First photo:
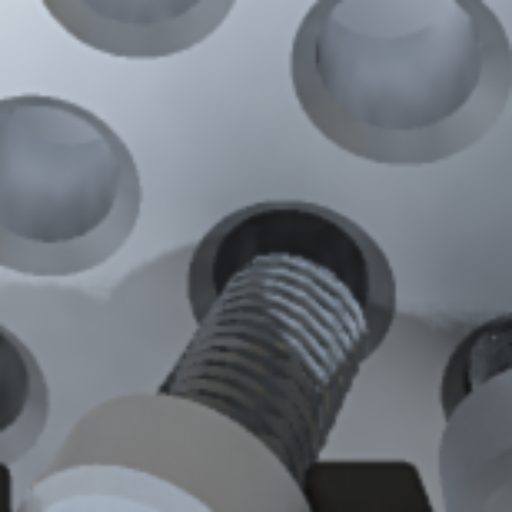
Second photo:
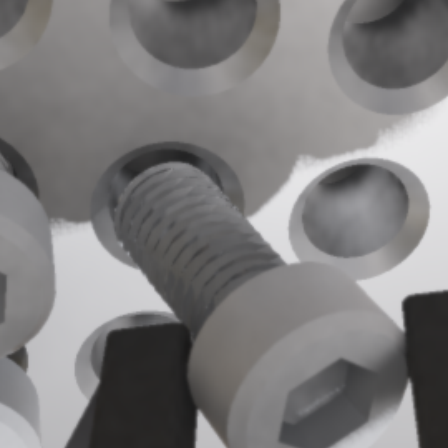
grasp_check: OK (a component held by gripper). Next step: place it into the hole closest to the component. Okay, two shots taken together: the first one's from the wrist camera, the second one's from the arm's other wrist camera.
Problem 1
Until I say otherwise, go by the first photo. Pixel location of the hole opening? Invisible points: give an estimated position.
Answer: (290, 291)
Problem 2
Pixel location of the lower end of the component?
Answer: (295, 319)
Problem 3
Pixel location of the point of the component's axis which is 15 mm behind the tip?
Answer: (237, 425)
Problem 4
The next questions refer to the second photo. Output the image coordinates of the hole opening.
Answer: (168, 210)
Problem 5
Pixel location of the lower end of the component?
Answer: (163, 209)
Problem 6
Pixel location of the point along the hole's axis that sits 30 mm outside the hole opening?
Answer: (208, 391)
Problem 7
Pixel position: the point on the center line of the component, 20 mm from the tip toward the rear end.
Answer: (248, 311)
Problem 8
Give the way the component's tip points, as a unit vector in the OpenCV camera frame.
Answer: [-0.51, -0.57, 0.65]
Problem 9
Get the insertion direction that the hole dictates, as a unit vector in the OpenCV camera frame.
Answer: [-0.23, -0.64, 0.73]
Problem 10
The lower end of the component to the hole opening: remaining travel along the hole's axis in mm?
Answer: 1.7 mm
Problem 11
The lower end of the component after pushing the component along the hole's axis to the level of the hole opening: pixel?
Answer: (162, 201)
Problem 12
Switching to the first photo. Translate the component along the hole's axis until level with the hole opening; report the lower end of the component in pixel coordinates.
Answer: (295, 306)
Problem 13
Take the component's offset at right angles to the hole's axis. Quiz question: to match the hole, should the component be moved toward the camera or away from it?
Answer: Toward it
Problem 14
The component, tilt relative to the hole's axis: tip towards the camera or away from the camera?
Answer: away
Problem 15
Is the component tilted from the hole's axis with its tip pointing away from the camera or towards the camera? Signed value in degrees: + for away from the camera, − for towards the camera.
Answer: 3
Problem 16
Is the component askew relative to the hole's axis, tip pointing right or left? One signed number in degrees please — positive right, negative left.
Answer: 17
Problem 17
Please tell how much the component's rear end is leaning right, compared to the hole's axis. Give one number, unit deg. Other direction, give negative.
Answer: -17
